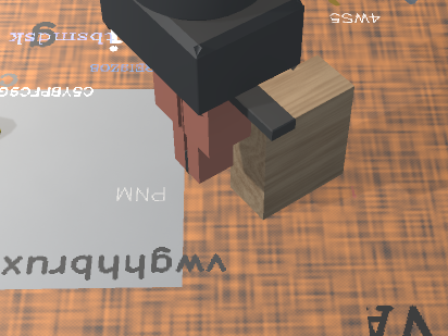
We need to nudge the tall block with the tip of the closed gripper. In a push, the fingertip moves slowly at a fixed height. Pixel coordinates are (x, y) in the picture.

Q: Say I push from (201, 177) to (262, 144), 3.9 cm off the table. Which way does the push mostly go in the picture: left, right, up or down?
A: right

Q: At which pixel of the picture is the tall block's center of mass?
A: (289, 138)

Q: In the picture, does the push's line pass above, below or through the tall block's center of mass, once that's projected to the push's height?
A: Through it

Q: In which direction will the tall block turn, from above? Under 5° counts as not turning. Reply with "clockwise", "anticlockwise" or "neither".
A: neither
